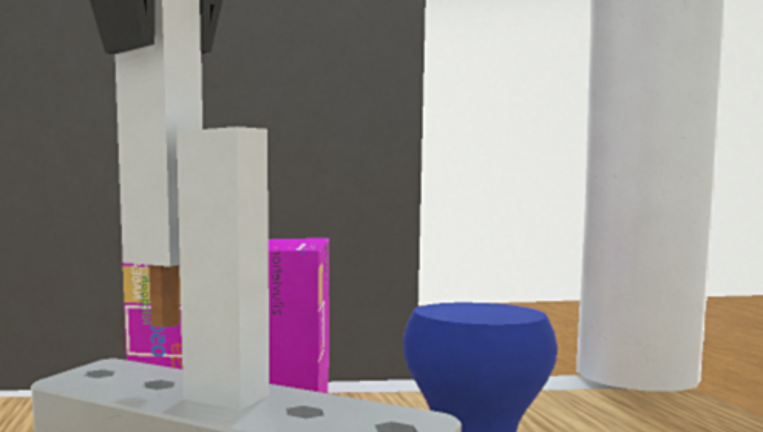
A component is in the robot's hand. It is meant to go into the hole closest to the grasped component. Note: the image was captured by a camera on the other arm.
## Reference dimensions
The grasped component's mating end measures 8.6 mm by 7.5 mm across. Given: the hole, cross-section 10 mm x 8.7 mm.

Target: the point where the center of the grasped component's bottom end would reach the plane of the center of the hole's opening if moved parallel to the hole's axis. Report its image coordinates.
(167, 383)

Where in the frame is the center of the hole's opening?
(158, 384)

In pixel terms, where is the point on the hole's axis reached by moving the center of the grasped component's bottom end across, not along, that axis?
(156, 325)

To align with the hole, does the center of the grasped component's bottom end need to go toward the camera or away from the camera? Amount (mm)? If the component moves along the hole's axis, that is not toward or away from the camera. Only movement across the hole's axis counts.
Toward, 0.7 mm

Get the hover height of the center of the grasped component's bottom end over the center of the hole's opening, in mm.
16.9 mm

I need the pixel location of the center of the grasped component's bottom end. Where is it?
(165, 324)
